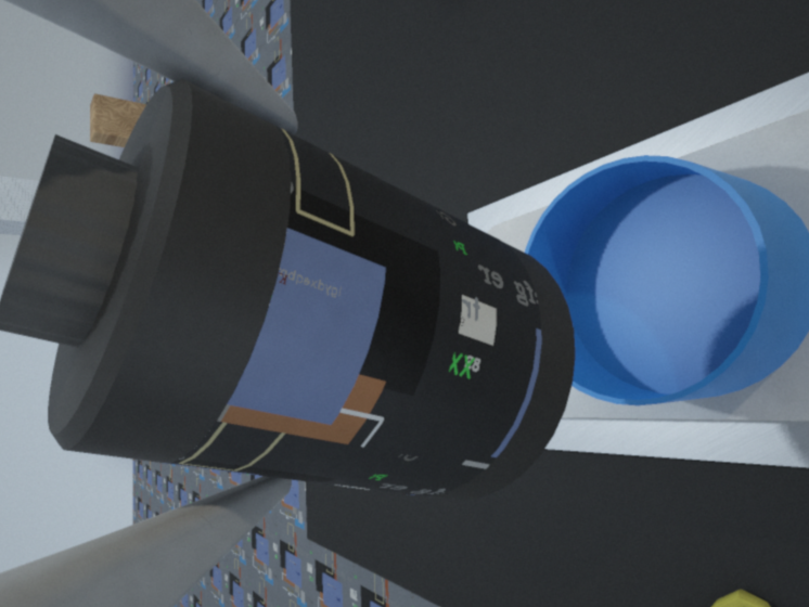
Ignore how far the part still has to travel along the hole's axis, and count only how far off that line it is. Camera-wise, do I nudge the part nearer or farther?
nearer
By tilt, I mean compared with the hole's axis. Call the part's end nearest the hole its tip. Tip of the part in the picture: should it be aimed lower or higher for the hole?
higher
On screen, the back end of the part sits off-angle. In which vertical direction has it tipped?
Up
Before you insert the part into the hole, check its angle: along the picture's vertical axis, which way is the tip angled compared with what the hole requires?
Down
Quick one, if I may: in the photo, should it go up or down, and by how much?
Up, 24.3 mm
